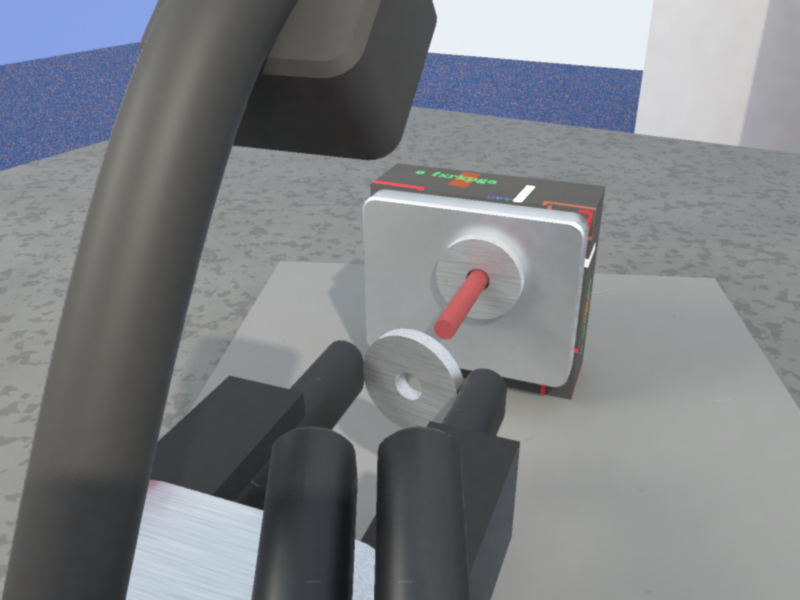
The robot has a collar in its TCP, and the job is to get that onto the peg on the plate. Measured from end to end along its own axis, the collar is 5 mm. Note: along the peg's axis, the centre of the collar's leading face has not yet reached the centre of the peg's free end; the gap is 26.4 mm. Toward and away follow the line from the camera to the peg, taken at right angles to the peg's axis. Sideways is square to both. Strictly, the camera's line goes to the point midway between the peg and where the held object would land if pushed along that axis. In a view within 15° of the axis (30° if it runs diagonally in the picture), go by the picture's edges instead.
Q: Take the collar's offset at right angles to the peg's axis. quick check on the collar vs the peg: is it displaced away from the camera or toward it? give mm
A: away from the camera, 2.1 mm

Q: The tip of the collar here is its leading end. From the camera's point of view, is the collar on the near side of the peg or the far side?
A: The far side.
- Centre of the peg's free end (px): (444, 329)
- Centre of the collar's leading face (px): (417, 378)
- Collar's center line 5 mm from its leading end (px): (408, 385)
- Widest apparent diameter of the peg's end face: 22 px
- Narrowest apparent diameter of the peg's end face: 18 px
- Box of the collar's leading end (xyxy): [372, 328, 465, 425]
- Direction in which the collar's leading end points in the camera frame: [0.54, -0.38, 0.75]
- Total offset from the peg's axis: 0.24 cm
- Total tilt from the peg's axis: 11°
